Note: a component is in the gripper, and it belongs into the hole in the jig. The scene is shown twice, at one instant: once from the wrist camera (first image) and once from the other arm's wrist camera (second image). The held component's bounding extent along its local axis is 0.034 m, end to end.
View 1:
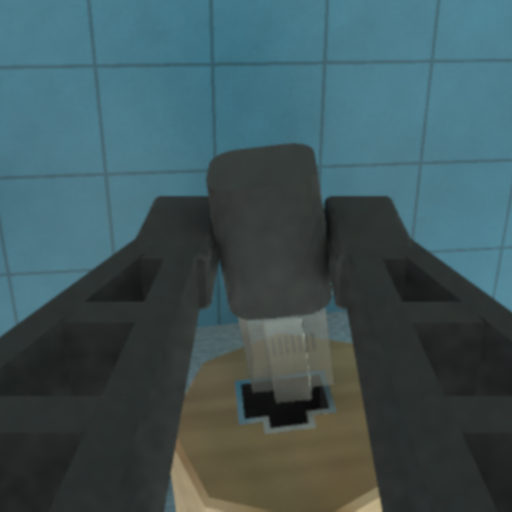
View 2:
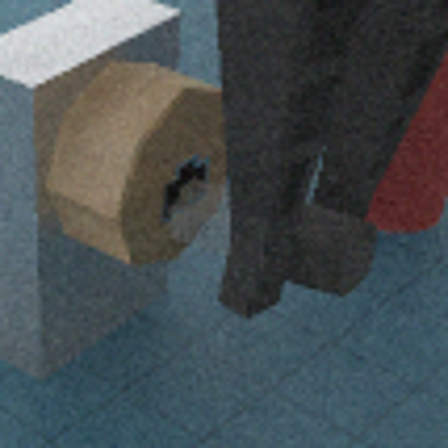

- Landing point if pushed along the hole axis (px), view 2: x=178, y=206
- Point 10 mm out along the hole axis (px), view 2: x=229, y=209
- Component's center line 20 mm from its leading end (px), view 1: x=275, y=261
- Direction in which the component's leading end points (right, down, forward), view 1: [0.12, 0.88, 0.45]
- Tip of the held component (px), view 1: x=292, y=372
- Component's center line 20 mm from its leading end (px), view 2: x=283, y=238
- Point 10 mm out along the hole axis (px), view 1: x=281, y=339
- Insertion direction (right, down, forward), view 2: [-0.75, -0.42, 0.52]

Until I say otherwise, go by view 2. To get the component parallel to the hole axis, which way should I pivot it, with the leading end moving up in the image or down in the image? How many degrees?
7° up

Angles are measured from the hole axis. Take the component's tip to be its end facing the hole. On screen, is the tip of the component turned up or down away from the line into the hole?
down
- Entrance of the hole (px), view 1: x=283, y=396

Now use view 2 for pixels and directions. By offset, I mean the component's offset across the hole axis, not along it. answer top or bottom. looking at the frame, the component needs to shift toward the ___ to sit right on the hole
top
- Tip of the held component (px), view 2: x=186, y=210
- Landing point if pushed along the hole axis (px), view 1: x=292, y=381

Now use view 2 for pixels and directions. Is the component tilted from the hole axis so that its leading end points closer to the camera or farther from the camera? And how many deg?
2° closer
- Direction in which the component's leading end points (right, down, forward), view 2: [-0.80, -0.31, 0.51]

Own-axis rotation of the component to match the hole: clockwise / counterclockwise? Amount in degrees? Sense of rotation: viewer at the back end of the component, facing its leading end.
7° counterclockwise
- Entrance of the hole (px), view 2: x=185, y=190
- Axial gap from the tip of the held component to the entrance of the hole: 0.0018 m

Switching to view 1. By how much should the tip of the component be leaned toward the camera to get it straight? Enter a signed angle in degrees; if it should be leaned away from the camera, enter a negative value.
5°

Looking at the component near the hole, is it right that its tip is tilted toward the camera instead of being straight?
No
